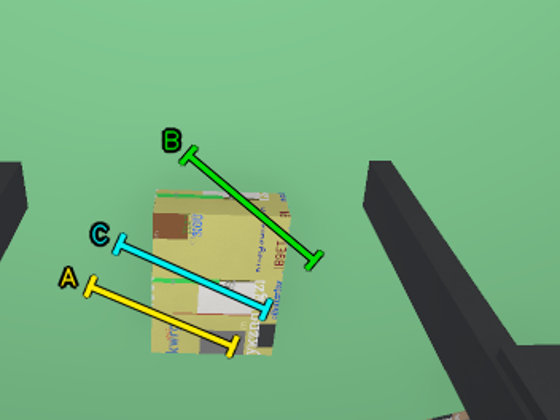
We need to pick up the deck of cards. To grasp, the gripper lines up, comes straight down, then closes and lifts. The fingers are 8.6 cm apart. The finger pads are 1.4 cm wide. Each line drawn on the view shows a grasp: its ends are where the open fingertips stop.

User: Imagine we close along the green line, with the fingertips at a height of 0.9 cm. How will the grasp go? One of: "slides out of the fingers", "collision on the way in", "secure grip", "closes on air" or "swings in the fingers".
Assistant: slides out of the fingers
